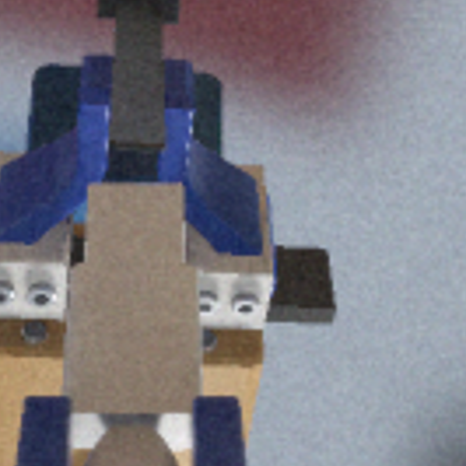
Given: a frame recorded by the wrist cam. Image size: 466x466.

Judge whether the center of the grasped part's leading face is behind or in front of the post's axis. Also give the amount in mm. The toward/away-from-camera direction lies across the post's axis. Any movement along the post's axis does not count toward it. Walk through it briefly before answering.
Leading end at (135, 197), post at (136, 148)
Gap along the axis ≈ 13.8 mm
Pushed straight on, it lands at (136, 148)
Its miss has a component of 0.1 px toward the viewer
Scale that way ≈ 5.33 px/mm
Offset = 0.1 / 5.33 = 0.0 mm
Final answer: 0.0 mm
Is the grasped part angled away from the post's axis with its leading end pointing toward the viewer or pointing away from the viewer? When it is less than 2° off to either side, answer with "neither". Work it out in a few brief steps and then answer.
If it were straight, the grasped part would be seen about 34° from end-on
It's seen about 50° from end-on
Its back end leans 50 - 34 = 16° away from the viewer, so its leading end points toward the viewer
Final answer: toward
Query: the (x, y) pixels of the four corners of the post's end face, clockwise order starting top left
(110, 144), (163, 147), (162, 152), (110, 148)
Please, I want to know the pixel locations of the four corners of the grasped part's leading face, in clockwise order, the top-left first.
(88, 182), (184, 183), (182, 211), (89, 210)
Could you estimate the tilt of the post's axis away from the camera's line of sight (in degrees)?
32
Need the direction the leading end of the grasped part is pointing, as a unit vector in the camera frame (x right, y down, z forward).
[-0.01, -0.65, 0.76]
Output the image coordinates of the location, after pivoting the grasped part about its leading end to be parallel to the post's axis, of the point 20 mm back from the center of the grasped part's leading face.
(134, 282)
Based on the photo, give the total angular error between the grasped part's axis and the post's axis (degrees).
15
